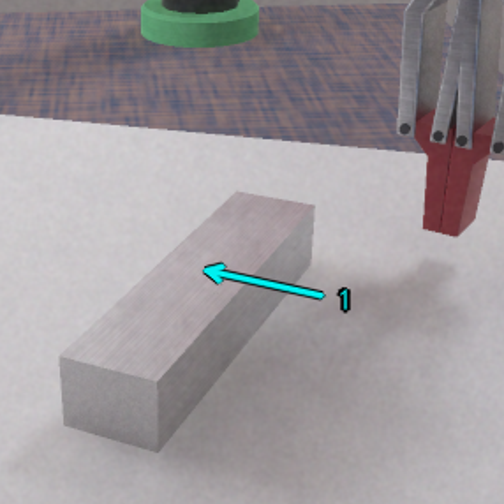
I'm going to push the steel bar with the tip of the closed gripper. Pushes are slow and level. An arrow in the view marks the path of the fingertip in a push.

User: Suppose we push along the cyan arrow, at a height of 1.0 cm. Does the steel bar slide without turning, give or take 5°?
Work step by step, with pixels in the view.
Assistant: The push goes from (321, 295) to (206, 270).
In the view, it goes mostly left.
The center of mass is at (202, 303). Projected to the push's height, it's at (202, 312).
The push's line passes above the center of mass.
Pushing left, above the center of mass, turns it counterclockwise.
Answer: No
